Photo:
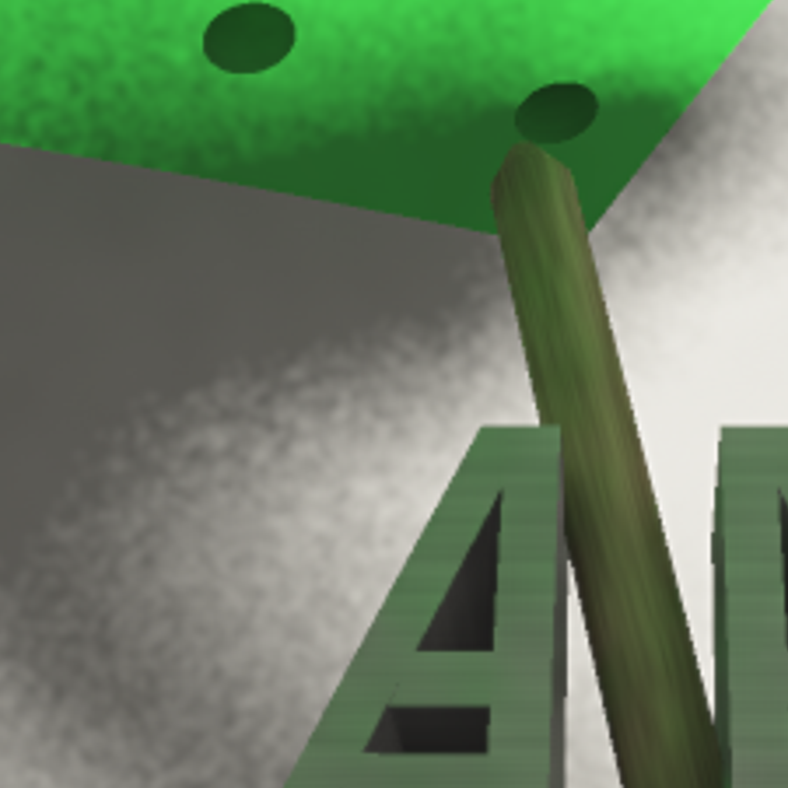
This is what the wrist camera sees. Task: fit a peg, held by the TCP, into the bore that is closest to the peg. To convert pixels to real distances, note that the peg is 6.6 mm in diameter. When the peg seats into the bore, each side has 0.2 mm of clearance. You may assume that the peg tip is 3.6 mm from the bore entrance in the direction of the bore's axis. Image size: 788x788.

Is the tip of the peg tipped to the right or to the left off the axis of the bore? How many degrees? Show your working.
Tip at (522, 150)
50 mm back along its center line: (663, 737)
If it were straight, that would be at (708, 718)
The difference has a component of 48.9 px to the left
At about 15.96 px/mm, that's 48.9 / 15.96 = 3.1 mm
Its back end leans asin(3.1 / 50) = 4° that way, so its tip points to the right
So: 4° right

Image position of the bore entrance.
(556, 113)

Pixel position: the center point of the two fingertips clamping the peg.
(640, 485)

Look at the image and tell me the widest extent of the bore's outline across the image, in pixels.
86

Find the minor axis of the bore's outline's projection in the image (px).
59

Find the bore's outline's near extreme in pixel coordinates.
(547, 84)

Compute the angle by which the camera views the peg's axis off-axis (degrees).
48

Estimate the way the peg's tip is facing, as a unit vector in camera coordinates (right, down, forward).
[-0.21, -0.86, 0.46]

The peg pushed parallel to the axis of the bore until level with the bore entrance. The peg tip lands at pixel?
(512, 120)
